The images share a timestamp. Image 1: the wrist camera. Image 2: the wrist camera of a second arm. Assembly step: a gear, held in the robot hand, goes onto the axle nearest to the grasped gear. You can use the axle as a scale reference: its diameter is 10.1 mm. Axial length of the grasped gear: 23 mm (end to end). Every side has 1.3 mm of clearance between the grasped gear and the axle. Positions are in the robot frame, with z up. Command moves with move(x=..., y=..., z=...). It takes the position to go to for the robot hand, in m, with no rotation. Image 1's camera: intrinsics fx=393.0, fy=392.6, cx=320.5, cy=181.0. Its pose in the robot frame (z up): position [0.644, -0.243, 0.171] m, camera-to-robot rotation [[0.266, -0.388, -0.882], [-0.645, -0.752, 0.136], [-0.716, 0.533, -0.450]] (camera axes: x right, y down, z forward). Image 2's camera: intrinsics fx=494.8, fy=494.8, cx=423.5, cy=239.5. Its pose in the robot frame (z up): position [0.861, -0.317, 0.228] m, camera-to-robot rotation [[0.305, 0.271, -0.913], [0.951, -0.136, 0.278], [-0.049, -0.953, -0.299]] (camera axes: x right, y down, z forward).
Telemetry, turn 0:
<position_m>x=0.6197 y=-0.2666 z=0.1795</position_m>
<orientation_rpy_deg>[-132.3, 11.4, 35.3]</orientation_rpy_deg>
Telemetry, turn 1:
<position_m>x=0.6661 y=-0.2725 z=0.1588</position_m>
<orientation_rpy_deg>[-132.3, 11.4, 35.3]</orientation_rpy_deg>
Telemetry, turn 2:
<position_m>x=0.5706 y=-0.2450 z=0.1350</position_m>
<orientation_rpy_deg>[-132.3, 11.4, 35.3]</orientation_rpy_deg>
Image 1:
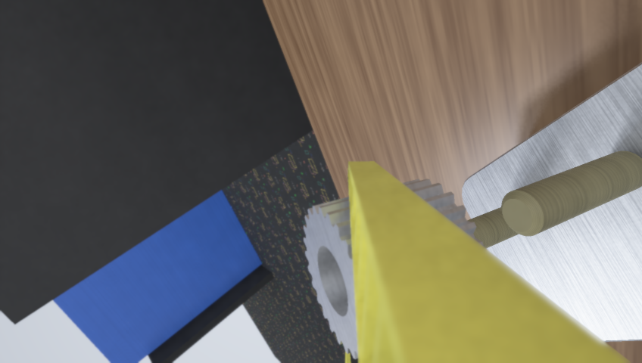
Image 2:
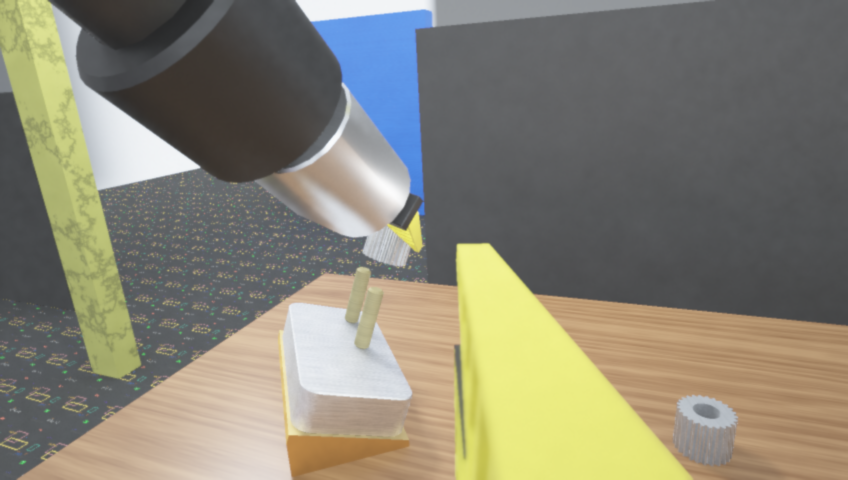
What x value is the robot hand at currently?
0.5706 m
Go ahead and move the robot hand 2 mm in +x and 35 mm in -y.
move(x=0.5726, y=-0.2800, z=0.1350)
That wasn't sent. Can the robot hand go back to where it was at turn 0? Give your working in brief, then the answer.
Now at x=0.5706 y=-0.2450 z=0.1350
Move by x=0.0491 y=-0.0216 z=0.0445
x: 0.5706 + 0.0491 = 0.6197
y: -0.2450 - 0.0216 = -0.2666
z: 0.1350 + 0.0445 = 0.1795
Final answer: move(x=0.6197, y=-0.2666, z=0.1795)
